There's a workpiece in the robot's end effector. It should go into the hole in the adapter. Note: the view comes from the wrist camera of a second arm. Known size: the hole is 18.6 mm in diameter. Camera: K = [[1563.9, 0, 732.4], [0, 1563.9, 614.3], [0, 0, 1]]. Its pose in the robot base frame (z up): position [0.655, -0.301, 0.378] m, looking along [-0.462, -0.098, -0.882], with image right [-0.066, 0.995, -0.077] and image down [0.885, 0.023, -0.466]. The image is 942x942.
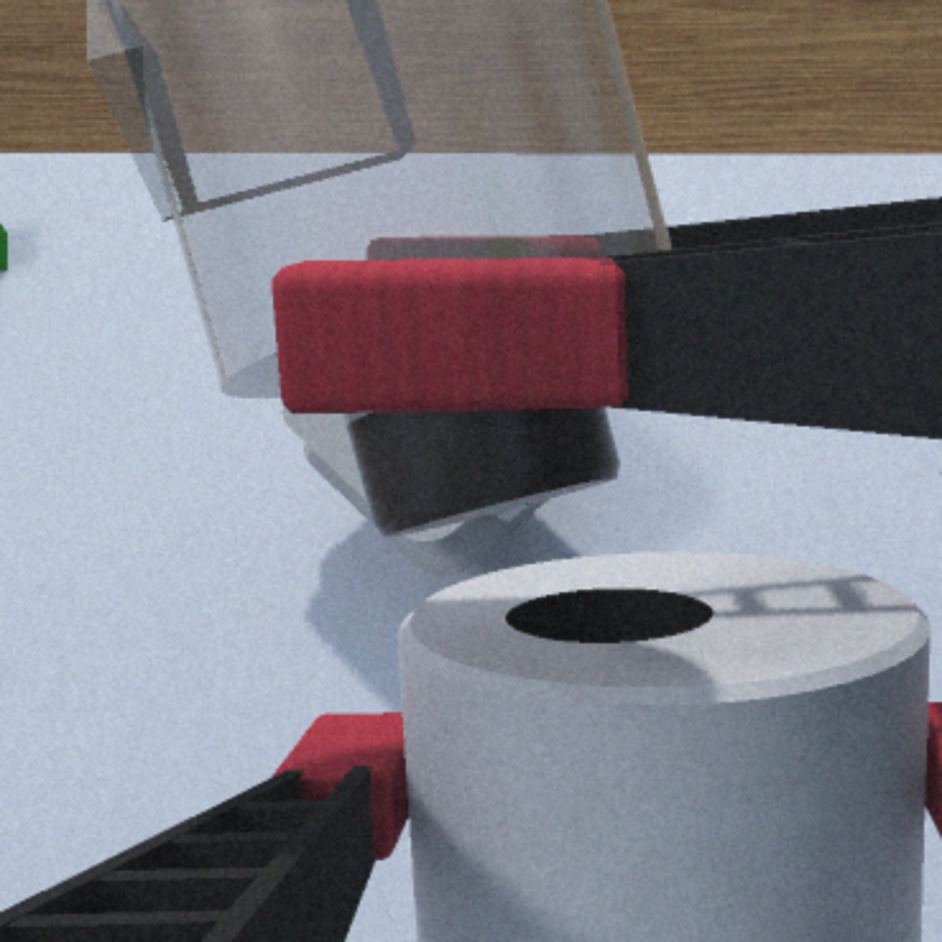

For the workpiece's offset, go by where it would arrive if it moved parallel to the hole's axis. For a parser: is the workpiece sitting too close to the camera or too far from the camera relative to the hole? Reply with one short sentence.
It is too close to the camera.

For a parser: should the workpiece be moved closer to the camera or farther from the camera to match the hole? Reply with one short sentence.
It should be moved farther from the camera.

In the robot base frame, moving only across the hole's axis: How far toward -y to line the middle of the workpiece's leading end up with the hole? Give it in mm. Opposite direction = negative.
-3.1

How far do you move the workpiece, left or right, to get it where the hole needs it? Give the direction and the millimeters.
8.3 mm right

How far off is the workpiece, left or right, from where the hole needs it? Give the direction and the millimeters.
8.3 mm left

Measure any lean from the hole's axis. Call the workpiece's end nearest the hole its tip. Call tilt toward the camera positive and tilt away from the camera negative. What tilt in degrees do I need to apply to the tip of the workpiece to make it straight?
-12.9°

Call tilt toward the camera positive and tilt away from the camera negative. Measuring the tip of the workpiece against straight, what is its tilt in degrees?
+12.9°

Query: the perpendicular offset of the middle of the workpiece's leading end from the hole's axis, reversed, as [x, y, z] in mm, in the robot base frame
[-16.8, 3.1, -18.0]

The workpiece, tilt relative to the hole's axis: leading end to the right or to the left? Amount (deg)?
right, 13.1 degrees

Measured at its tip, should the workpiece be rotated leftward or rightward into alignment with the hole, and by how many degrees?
Leftward, 13.1°

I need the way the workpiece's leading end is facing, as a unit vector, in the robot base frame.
[0.81, 0.27, -0.53]
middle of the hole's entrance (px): (609, 613)
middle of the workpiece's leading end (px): (502, 507)
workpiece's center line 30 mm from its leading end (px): (390, 98)
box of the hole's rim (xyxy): [505, 588, 712, 643]
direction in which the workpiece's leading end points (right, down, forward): [0.25, 0.96, 0.07]
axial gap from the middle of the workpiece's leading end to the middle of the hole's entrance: 14.7 mm
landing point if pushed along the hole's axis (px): (510, 699)
